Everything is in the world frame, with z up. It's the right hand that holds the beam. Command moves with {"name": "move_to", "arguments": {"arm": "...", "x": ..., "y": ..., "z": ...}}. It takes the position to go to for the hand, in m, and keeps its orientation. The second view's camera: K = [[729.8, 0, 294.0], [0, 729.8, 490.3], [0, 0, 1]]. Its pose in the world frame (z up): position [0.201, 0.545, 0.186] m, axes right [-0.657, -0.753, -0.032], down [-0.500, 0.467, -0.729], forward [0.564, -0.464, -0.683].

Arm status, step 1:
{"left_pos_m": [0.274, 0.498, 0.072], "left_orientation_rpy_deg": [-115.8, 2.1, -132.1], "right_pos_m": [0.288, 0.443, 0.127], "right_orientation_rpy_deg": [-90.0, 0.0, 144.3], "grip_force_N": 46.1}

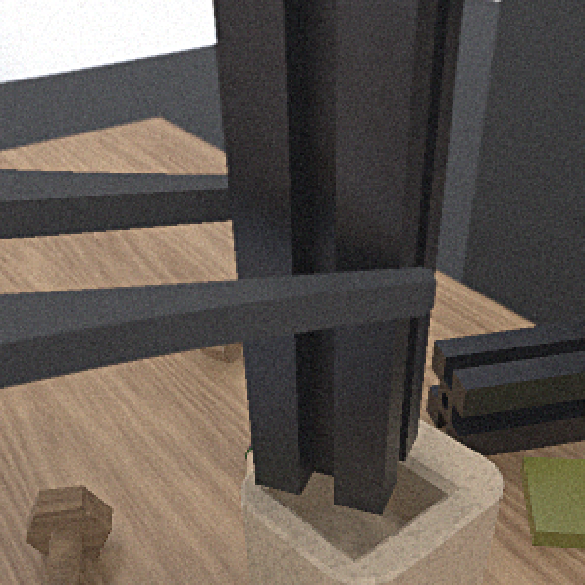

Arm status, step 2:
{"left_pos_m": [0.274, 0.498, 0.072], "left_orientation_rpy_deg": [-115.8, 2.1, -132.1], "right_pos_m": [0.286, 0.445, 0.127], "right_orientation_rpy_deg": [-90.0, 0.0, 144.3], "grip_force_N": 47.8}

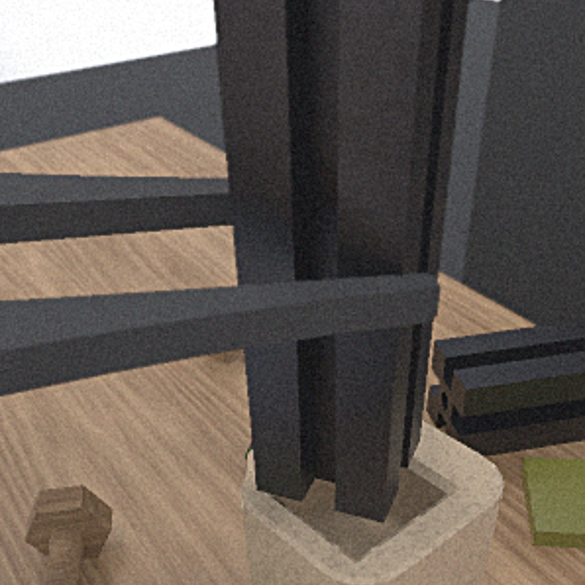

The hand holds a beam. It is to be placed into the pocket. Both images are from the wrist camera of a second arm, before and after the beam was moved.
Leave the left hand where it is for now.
{"name": "move_to", "arguments": {"arm": "left", "x": 0.274, "y": 0.498, "z": 0.072}}
